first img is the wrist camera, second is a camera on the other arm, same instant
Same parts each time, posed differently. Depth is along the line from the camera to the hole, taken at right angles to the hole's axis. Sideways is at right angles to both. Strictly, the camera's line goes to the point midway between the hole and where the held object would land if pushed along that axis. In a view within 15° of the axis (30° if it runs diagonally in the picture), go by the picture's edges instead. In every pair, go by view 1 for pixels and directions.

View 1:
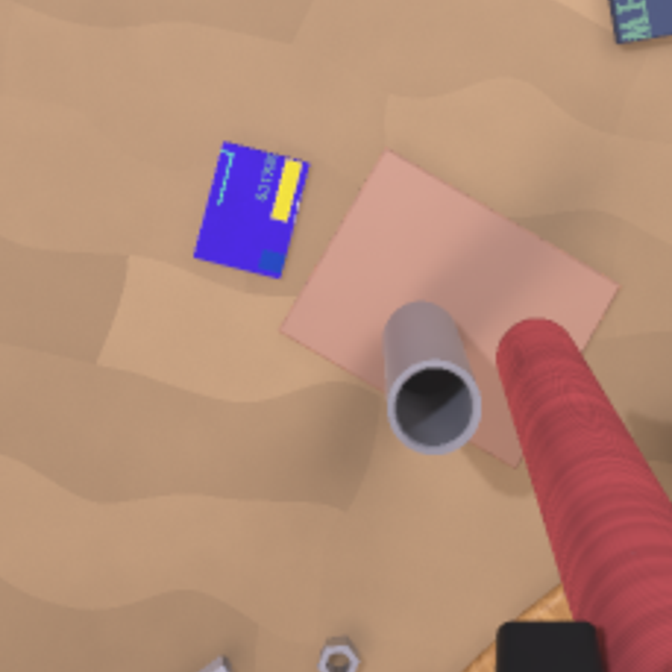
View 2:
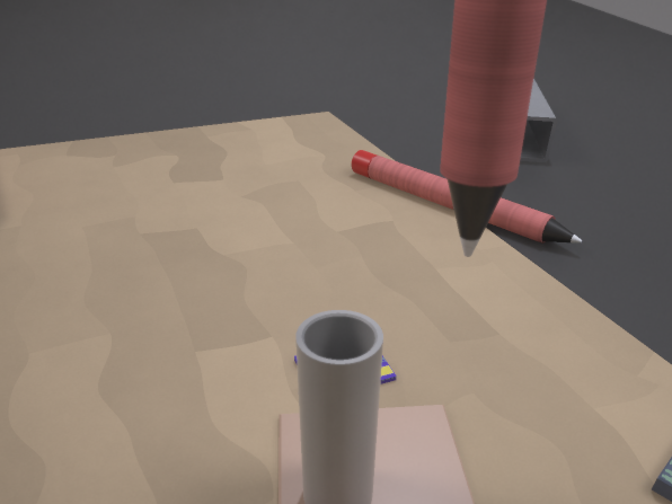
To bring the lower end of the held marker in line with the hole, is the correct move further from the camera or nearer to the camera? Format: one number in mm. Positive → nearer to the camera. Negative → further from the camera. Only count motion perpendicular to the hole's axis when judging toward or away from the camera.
-14.0

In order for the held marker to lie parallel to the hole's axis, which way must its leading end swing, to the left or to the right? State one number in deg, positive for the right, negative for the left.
-2

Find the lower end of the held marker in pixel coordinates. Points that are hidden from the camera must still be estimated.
(525, 334)

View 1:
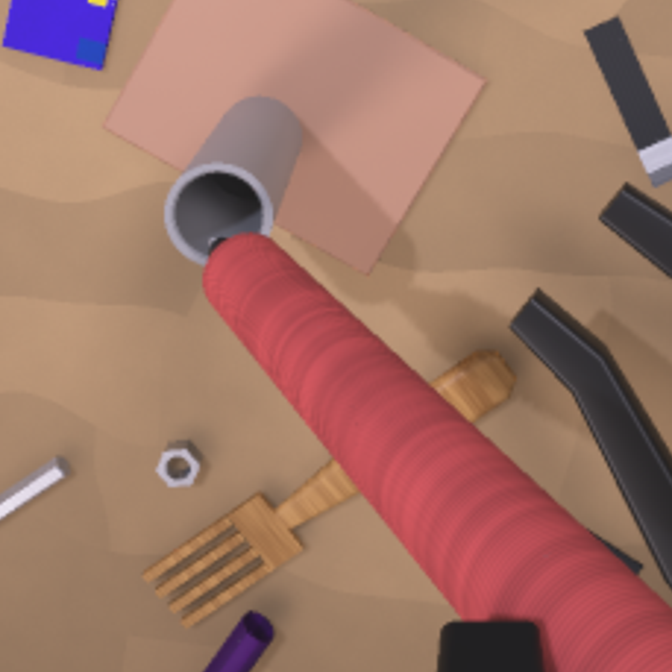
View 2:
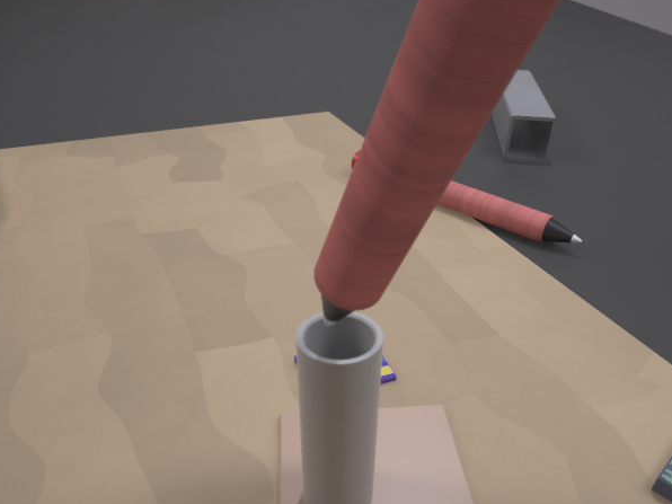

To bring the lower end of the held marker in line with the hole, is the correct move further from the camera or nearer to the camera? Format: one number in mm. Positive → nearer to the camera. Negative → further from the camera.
+2.9

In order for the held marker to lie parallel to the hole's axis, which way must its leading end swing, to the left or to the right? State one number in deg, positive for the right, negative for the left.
+24

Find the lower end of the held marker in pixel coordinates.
(213, 240)

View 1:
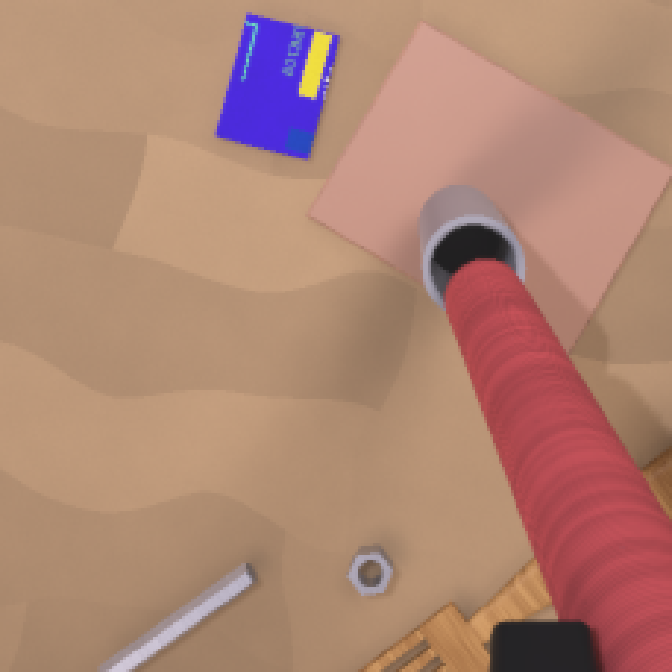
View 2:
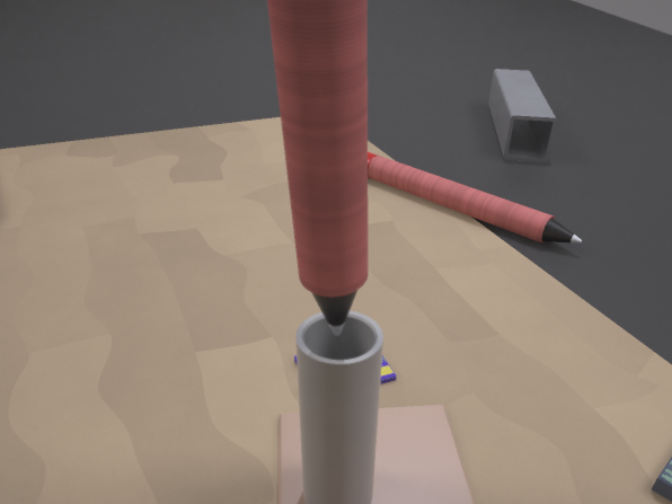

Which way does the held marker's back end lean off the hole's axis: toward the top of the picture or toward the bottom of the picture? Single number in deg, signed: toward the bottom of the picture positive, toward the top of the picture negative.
+7

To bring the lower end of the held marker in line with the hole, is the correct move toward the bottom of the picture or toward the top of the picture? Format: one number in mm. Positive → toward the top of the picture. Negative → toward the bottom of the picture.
+0.3

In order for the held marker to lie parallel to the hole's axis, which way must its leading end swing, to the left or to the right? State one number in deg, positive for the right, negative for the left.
+5

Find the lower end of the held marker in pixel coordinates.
(470, 269)

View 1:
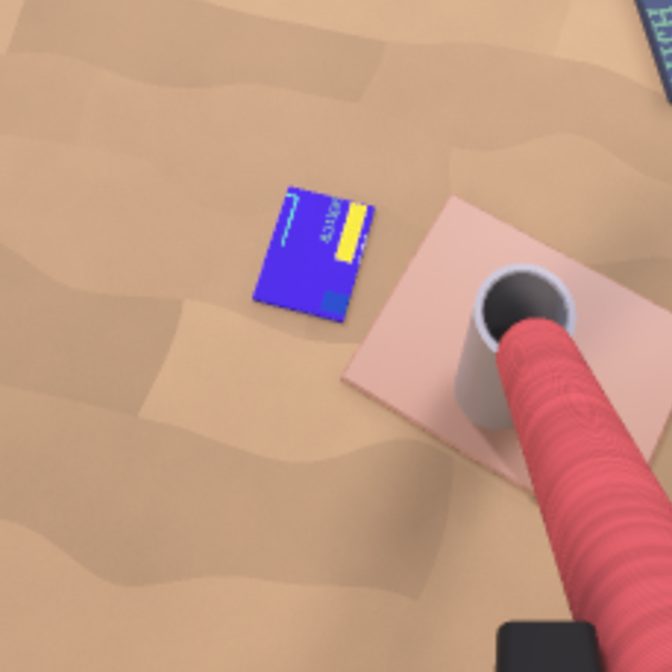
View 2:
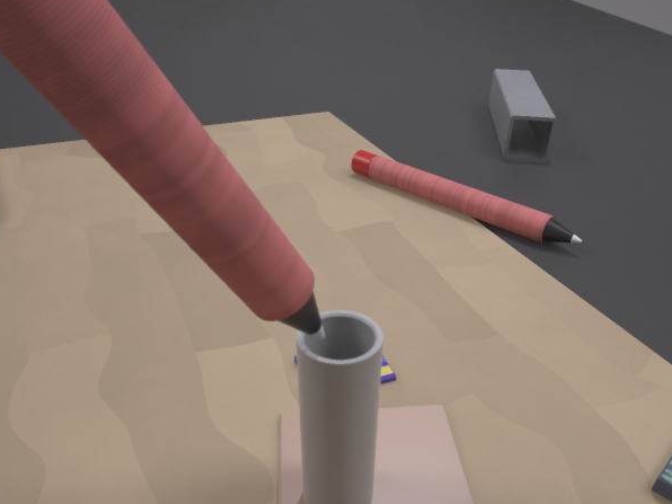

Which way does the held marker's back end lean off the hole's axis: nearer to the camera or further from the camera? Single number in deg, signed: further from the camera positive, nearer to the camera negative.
-28

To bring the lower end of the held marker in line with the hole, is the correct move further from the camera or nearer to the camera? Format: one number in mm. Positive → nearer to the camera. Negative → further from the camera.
-4.4

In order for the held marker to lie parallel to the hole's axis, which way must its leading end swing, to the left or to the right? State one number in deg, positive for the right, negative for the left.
+11

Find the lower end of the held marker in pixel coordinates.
(525, 334)

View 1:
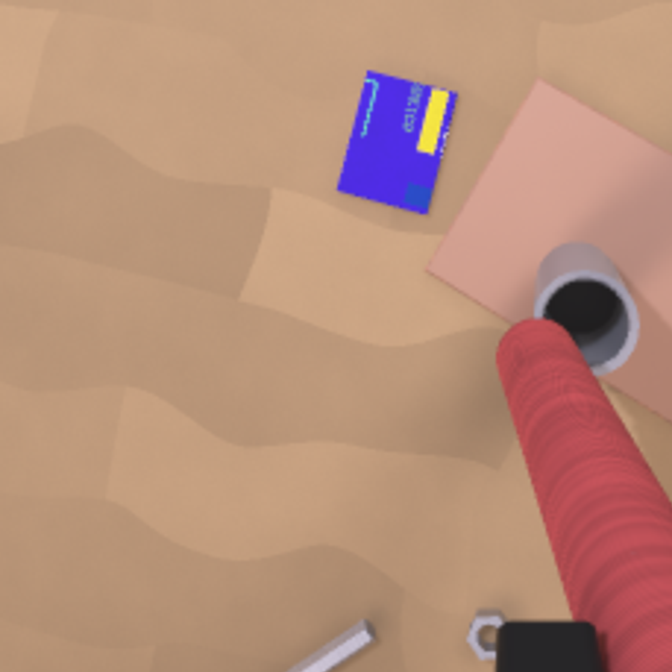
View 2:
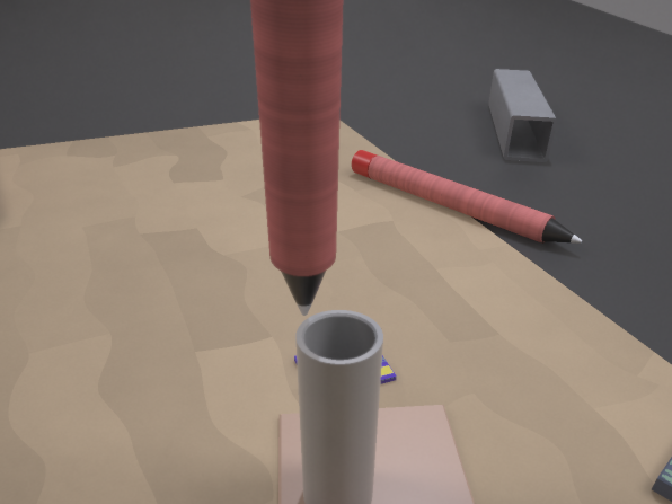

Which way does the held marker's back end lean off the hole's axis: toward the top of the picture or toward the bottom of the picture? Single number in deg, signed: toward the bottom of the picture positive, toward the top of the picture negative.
+4

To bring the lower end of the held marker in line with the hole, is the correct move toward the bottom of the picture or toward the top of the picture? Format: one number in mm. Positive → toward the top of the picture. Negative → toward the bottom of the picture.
+2.2

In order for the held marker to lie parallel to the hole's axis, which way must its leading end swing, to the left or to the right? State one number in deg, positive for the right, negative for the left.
+7

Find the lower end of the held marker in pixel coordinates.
(525, 334)
